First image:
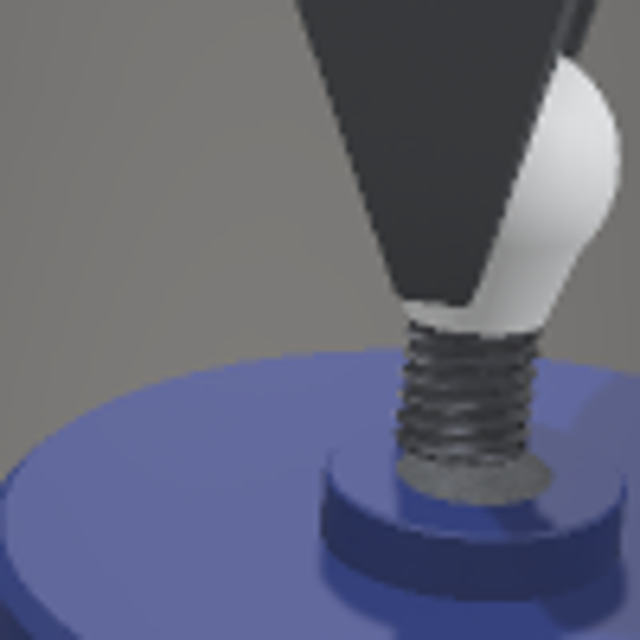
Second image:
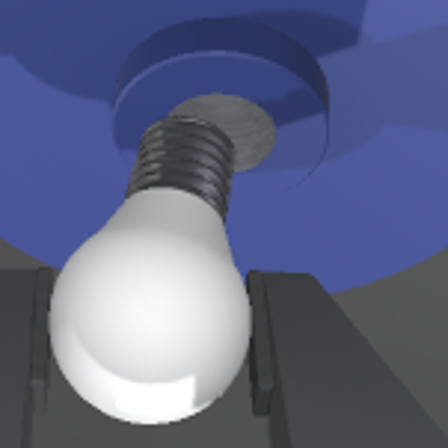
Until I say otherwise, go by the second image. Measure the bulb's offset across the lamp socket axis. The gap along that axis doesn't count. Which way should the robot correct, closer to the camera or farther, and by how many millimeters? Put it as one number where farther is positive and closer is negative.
-2.0 mm

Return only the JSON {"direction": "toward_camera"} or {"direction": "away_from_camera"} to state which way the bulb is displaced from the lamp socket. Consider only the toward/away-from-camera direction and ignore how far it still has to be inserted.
{"direction": "away_from_camera"}

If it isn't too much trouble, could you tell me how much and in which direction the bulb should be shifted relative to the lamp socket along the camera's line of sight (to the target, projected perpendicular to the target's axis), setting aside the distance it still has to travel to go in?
2.0 mm toward the camera

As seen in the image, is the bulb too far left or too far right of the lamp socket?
Too far left

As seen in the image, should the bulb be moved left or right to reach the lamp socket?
Right

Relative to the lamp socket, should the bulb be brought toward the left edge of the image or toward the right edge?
It should be brought toward the right edge.

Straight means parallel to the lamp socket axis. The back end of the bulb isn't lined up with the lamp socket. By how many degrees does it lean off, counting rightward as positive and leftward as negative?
-6°

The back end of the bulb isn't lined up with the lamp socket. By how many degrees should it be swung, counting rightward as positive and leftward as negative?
+6°
